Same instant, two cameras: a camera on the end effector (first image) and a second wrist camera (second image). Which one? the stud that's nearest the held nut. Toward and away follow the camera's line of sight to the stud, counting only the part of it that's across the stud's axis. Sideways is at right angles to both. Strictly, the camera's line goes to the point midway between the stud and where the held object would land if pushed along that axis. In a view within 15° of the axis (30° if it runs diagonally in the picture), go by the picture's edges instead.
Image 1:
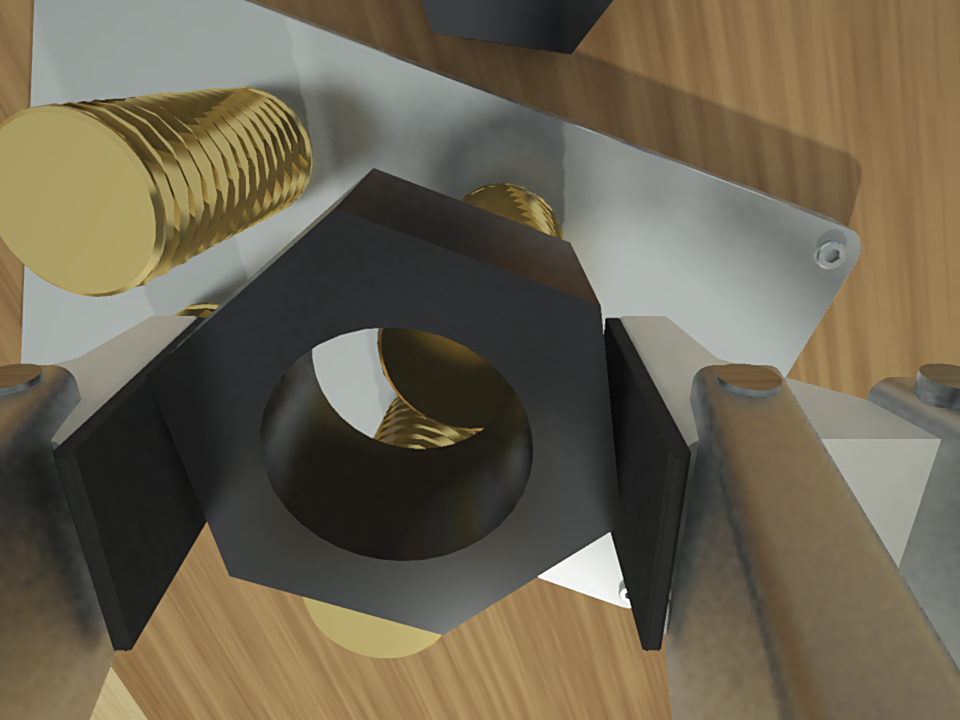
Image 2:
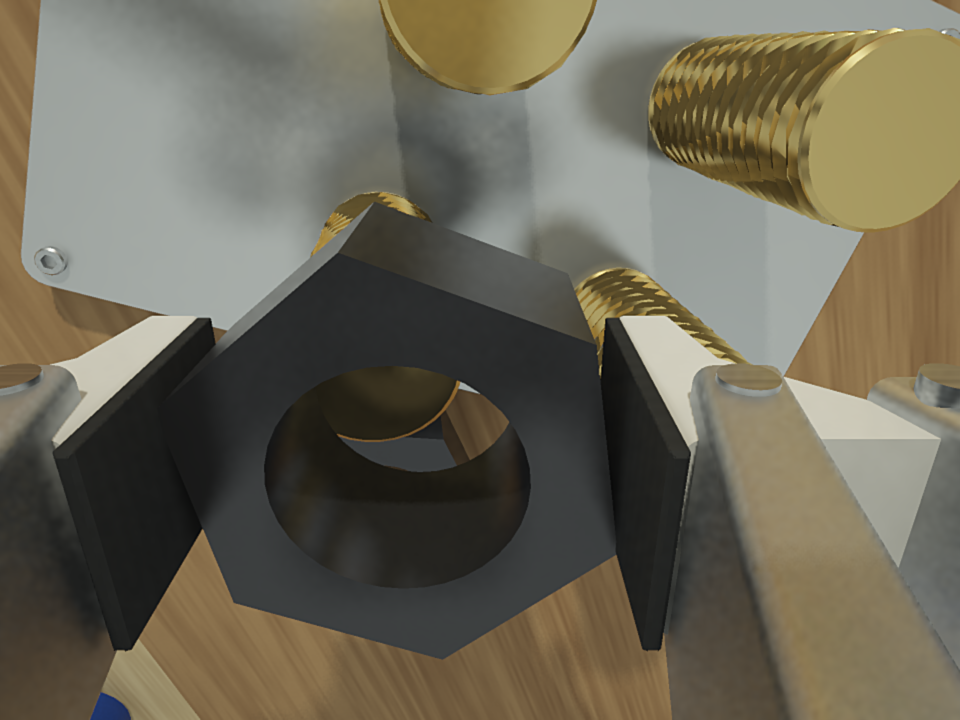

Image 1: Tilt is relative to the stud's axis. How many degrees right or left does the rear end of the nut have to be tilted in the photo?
6° left.
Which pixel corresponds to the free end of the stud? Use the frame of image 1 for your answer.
(467, 352)
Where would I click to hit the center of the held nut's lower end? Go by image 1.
(416, 359)
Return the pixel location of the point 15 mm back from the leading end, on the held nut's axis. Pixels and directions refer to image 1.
(403, 423)
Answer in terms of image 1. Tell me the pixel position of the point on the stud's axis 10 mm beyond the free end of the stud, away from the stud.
(455, 388)
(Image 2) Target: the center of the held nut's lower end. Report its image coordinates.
(417, 386)
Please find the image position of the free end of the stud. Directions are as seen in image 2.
(372, 365)
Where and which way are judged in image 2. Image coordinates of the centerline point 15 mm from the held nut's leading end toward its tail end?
(404, 454)
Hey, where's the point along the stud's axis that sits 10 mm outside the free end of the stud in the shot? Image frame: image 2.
(370, 403)
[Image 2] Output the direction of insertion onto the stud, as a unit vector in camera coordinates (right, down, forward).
[-0.12, -0.41, 0.90]
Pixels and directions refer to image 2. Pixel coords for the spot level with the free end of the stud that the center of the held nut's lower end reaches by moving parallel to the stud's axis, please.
(415, 369)
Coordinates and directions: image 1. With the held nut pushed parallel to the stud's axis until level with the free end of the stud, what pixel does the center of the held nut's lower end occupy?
(424, 344)
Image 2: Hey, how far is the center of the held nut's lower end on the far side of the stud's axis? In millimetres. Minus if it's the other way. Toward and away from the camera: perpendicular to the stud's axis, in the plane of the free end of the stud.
1
